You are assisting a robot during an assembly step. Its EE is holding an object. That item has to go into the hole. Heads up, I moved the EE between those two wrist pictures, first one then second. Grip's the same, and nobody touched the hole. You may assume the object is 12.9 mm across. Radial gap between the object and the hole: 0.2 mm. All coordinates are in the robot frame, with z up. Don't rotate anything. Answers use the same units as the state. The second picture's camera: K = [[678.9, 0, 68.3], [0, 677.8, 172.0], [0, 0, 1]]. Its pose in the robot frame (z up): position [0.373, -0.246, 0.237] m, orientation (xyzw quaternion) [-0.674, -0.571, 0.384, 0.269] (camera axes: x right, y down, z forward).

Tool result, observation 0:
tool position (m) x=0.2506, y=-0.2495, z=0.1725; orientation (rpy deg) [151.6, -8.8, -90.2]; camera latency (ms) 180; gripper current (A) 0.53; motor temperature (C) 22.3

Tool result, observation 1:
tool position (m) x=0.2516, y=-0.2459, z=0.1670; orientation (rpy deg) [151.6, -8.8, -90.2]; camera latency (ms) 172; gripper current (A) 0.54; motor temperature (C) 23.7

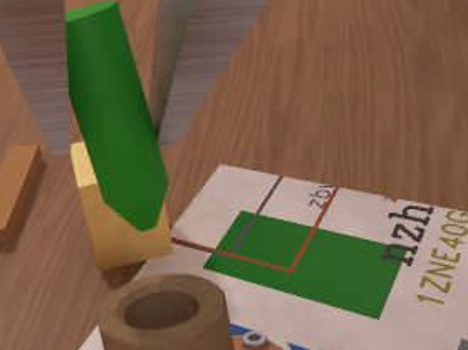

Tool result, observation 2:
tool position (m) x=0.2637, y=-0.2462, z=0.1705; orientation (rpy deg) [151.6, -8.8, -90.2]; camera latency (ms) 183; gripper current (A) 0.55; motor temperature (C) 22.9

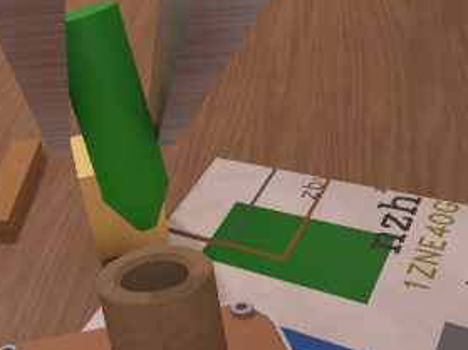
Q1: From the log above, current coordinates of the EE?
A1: x=0.2637, y=-0.2462, z=0.1705
